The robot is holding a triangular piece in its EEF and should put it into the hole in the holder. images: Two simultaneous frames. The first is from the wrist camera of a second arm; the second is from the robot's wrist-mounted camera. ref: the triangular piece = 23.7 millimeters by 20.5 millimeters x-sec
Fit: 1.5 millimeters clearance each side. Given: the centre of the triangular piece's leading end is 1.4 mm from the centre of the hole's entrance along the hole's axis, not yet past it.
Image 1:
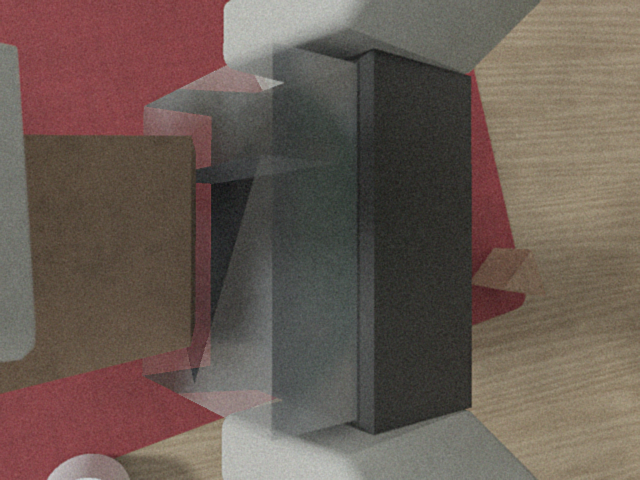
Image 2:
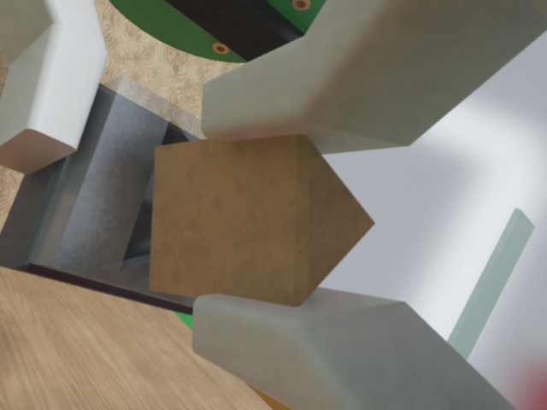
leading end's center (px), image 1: [173, 231]
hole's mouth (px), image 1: [195, 240]
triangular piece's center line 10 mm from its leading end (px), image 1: [86, 240]
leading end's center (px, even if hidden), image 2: [180, 219]
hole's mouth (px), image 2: [185, 206]
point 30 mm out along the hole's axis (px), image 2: [306, 199]
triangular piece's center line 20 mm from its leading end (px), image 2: [265, 219]
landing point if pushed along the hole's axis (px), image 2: [176, 219]
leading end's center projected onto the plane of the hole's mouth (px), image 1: [184, 231]
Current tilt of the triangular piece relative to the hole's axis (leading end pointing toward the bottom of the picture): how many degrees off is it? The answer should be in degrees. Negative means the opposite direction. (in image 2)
-1
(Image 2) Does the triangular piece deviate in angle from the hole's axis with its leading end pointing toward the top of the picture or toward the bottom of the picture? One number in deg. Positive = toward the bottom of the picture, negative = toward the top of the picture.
-1
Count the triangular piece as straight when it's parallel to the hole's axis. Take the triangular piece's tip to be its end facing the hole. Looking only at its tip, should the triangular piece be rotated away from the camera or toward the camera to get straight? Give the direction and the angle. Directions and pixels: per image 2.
Away from the camera, 7°
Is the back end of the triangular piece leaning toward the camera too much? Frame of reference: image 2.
No
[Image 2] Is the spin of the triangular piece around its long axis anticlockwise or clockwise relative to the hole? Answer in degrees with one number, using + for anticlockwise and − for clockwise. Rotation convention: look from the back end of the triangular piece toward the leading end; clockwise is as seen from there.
17
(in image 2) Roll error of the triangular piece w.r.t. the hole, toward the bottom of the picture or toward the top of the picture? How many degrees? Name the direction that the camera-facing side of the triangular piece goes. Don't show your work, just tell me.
17° down
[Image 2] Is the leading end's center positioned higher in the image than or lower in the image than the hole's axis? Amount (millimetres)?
2.3 mm lower
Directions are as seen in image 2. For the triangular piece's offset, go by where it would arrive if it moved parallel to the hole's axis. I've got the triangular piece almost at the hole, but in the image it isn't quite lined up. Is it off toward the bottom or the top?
bottom
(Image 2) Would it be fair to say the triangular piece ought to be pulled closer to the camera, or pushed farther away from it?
pushed
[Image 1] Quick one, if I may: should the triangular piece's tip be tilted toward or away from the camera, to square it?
Toward
